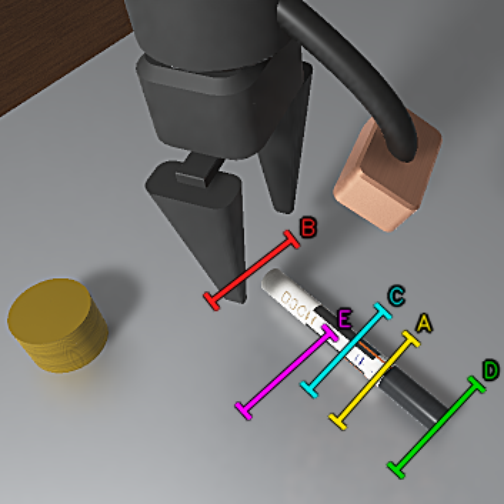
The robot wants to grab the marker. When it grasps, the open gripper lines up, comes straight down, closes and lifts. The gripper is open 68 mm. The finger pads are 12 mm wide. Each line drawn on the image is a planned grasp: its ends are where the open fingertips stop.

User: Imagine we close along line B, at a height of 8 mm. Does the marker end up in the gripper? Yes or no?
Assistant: No
